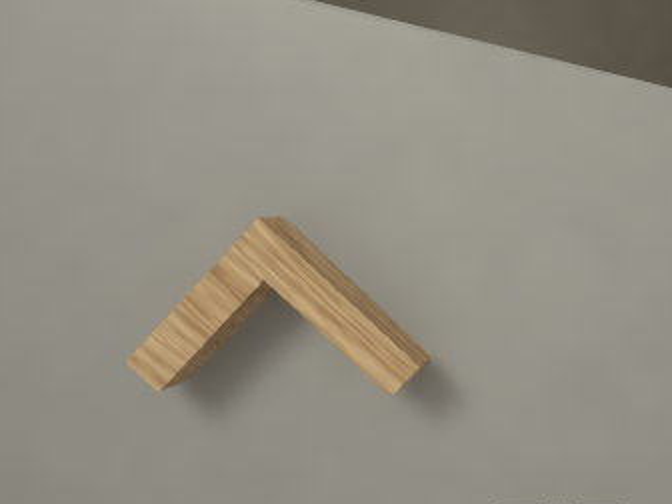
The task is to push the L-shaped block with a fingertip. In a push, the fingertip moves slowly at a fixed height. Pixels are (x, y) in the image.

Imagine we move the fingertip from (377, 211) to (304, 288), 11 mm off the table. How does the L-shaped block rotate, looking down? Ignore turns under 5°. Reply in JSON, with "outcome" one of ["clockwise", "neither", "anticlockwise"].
{"outcome": "neither"}
